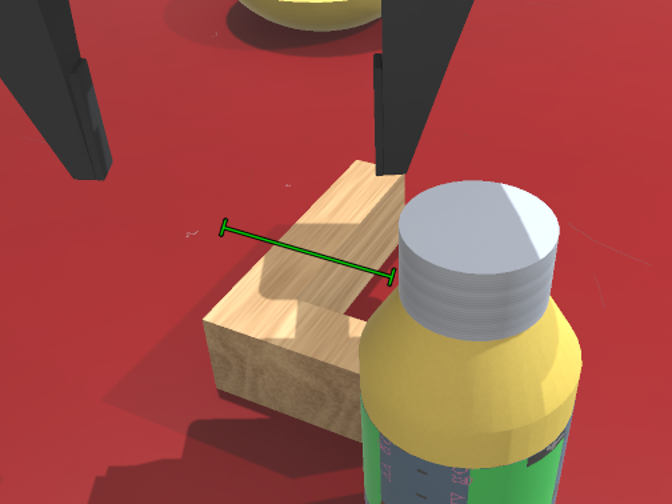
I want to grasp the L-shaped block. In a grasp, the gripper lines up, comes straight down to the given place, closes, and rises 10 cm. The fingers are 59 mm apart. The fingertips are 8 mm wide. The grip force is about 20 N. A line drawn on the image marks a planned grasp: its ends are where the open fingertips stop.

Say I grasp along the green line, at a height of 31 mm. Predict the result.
The fingers miss it, and close on air.
